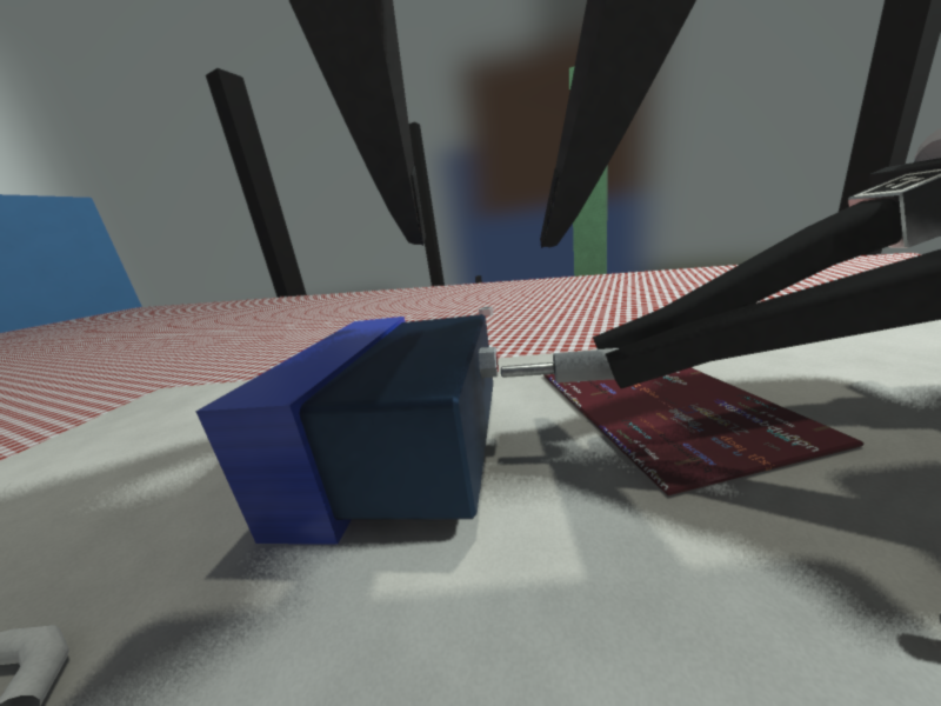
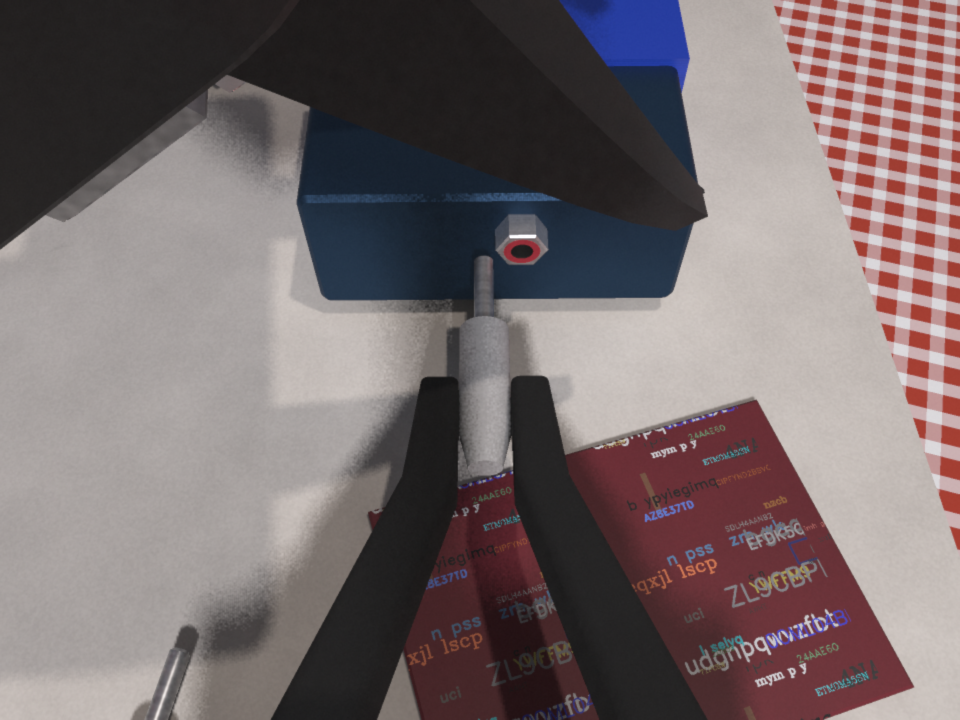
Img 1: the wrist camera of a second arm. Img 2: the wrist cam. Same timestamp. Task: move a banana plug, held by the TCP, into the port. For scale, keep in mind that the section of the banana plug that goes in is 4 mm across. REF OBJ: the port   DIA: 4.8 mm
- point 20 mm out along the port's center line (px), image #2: (525, 330)
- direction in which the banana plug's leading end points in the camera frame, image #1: [-0.98, 0.08, 0.16]
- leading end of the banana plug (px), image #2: (483, 259)
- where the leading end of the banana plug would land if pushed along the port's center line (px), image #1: (496, 372)
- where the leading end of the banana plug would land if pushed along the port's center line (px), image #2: (483, 253)
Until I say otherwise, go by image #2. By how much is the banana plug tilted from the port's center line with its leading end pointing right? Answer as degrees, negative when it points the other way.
0.0
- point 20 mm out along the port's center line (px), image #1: (553, 357)
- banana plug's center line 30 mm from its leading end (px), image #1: (592, 365)
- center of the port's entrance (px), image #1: (497, 361)
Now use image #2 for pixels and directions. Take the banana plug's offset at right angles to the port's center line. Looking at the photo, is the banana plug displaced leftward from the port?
Yes
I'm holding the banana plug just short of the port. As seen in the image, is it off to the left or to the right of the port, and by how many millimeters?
To the left, 8.1 mm
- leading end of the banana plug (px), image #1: (500, 371)
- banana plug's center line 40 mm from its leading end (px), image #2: (485, 427)
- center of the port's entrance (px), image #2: (522, 251)
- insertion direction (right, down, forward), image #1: [-0.98, 0.08, 0.16]
